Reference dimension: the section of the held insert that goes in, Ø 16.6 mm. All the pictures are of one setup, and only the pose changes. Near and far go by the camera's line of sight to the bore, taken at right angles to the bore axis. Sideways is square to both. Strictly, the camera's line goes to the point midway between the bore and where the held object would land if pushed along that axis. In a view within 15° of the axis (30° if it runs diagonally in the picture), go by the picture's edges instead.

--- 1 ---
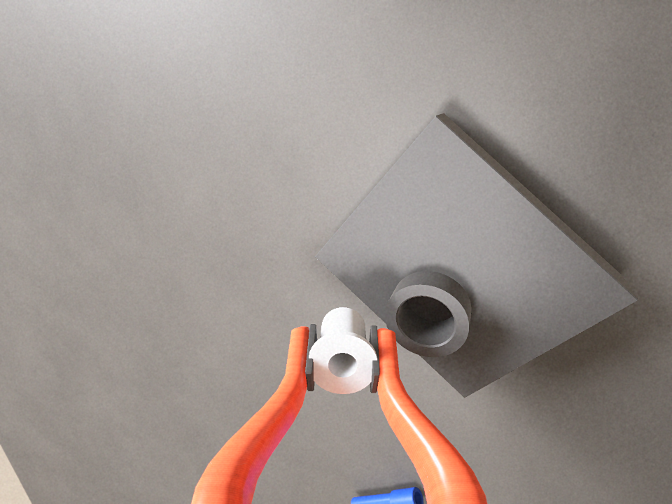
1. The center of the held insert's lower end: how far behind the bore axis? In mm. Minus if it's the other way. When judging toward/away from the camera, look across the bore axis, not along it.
17.3
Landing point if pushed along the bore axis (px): x=346, y=322
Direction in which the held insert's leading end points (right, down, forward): [0.02, -0.31, 0.95]

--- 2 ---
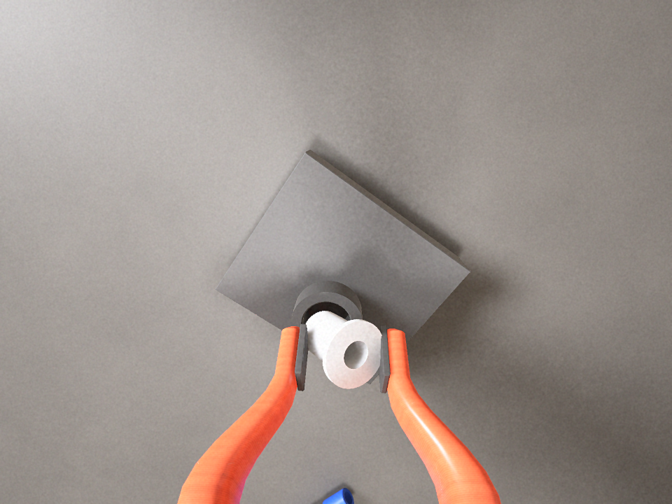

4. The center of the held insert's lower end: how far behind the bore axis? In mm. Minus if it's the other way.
-2.7
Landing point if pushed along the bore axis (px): x=324, y=318
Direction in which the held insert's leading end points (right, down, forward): [-0.50, -0.11, 0.86]

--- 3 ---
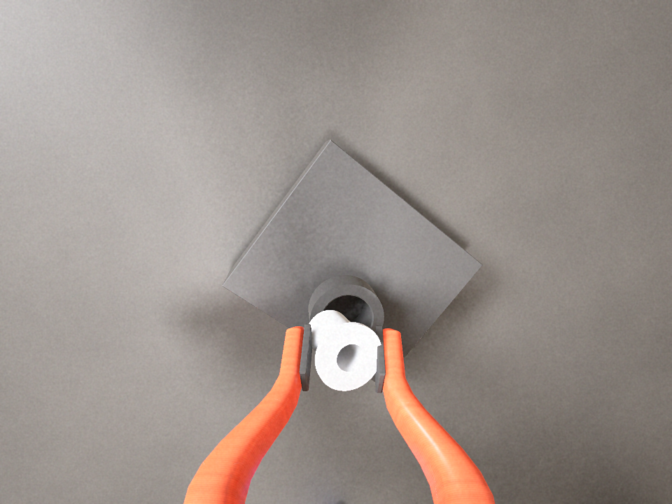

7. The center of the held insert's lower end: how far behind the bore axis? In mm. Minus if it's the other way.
0.4
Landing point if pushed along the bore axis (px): x=327, y=327
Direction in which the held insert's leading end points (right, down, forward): [-0.34, -0.15, 0.93]

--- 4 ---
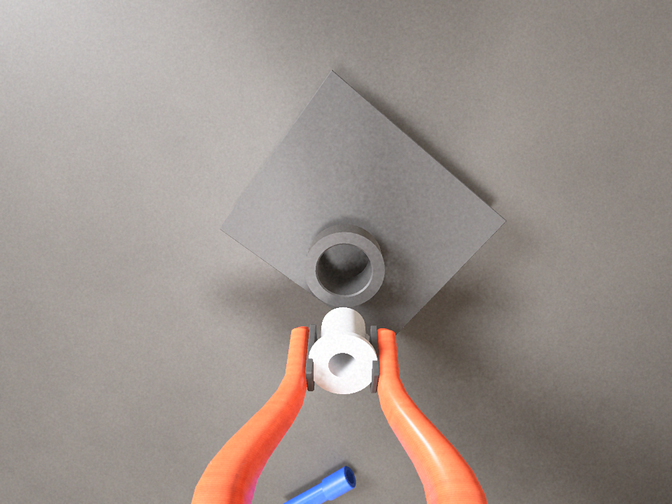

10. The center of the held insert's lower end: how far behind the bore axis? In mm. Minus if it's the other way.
22.8
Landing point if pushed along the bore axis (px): x=343, y=326
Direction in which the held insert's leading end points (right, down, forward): [0.02, -0.31, 0.95]

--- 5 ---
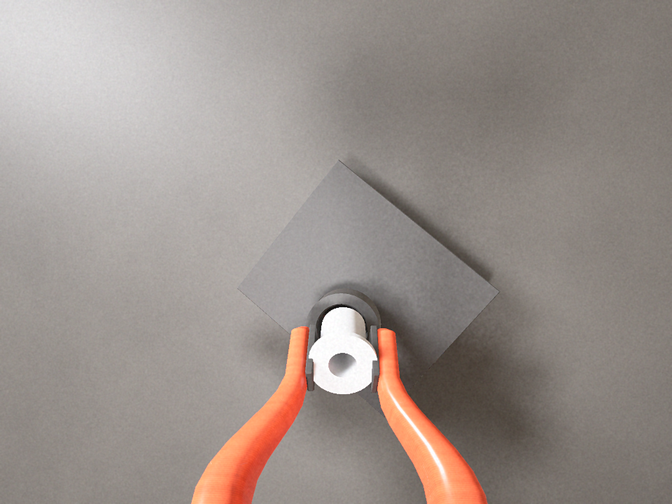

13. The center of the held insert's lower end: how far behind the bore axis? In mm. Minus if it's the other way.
-2.4
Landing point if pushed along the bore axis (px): x=344, y=325
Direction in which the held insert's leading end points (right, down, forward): [0.02, -0.31, 0.95]

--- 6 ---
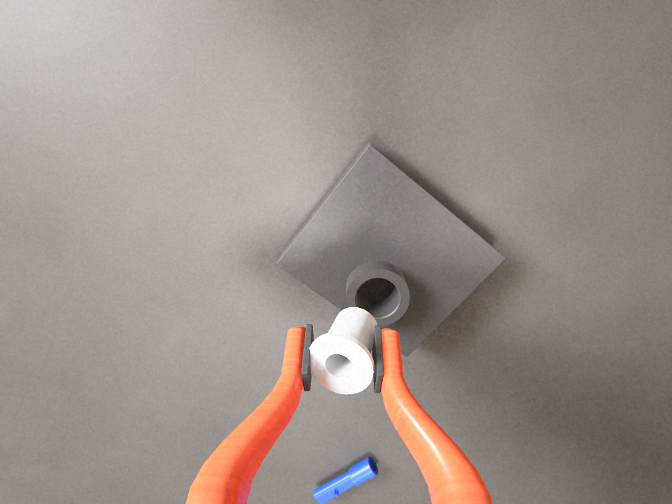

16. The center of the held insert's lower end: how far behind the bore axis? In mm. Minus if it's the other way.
-3.9
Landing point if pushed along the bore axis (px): x=355, y=293
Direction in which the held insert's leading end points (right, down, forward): [0.27, -0.34, 0.90]

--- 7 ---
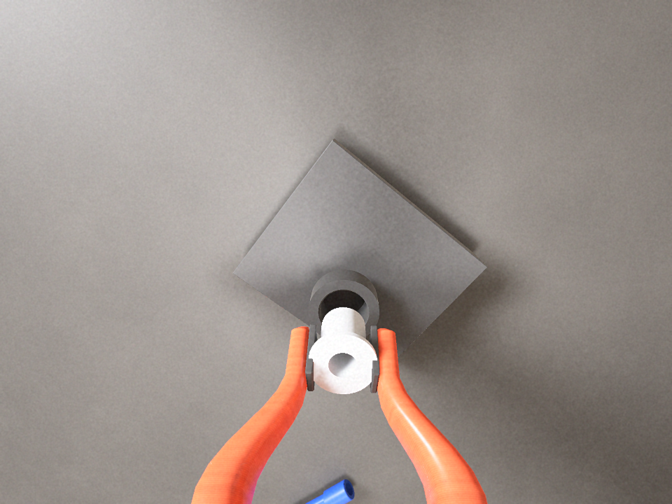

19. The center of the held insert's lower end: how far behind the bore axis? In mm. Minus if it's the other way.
0.0
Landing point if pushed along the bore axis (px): x=343, y=312
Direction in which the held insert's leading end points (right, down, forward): [0.02, -0.31, 0.95]

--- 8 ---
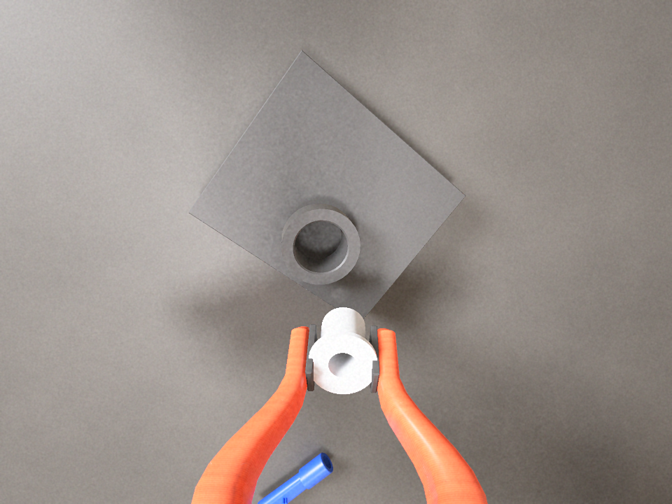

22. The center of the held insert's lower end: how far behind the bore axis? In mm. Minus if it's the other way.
30.9
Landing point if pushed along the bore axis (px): x=341, y=319
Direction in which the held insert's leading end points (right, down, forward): [0.02, -0.31, 0.95]
